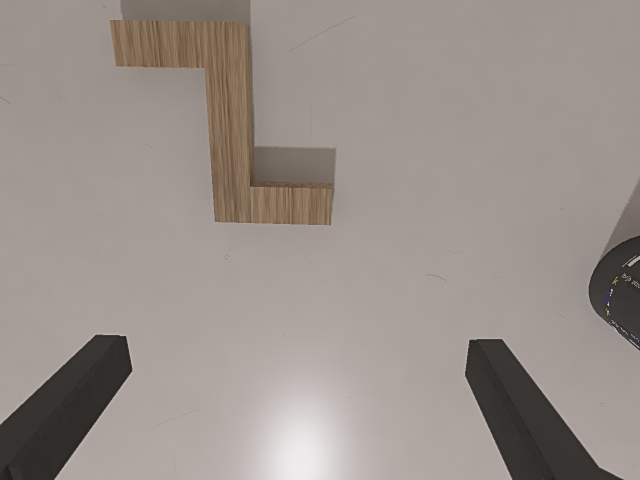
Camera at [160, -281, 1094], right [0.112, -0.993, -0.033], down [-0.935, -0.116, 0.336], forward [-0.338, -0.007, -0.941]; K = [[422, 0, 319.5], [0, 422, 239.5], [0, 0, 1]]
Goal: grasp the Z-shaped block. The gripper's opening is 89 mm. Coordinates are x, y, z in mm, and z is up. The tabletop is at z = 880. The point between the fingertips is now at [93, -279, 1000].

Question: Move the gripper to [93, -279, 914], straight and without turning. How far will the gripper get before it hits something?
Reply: All the way
